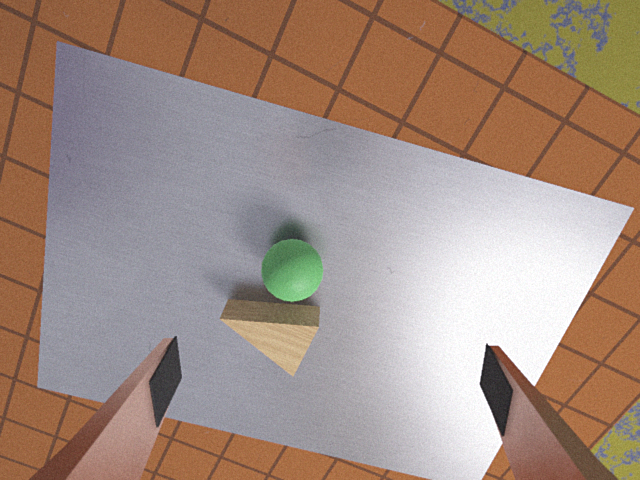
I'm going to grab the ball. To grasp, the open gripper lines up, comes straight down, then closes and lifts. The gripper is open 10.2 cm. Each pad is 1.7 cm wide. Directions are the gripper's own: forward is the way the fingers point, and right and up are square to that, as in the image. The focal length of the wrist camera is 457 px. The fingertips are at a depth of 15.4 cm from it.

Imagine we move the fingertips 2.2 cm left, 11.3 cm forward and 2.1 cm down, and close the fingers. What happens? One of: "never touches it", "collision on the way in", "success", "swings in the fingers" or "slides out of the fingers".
success

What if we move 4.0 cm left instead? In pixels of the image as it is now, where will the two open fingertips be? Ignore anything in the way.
[64, 354] and [362, 361]

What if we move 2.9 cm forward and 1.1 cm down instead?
[204, 336] and [456, 341]
